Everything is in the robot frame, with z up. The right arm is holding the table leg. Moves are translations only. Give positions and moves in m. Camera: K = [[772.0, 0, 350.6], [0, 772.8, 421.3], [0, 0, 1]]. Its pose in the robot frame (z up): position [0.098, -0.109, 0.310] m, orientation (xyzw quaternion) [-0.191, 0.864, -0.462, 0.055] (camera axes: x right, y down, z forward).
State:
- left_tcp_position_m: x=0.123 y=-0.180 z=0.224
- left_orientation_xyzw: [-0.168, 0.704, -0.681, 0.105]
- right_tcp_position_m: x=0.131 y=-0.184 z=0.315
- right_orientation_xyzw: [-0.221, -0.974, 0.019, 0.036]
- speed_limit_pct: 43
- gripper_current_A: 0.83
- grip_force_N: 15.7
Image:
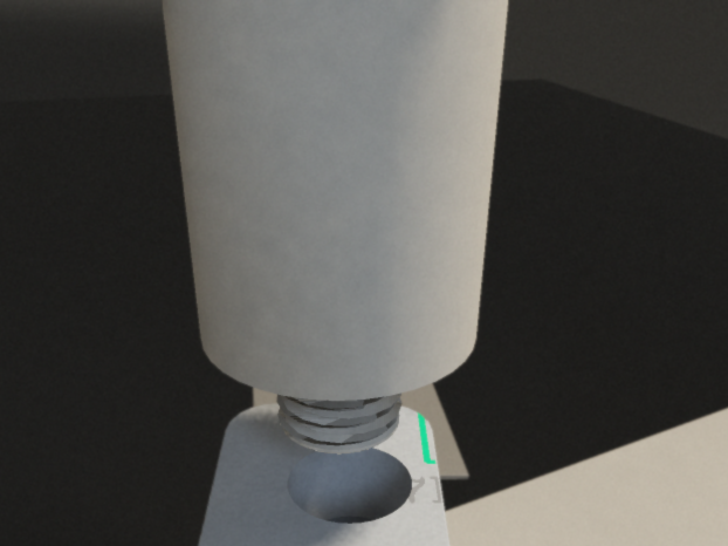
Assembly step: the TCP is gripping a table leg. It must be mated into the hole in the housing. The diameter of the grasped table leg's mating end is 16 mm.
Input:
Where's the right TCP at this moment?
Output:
x=0.131 y=-0.184 z=0.315
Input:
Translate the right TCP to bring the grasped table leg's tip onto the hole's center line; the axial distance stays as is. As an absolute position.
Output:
x=0.129 y=-0.183 z=0.315
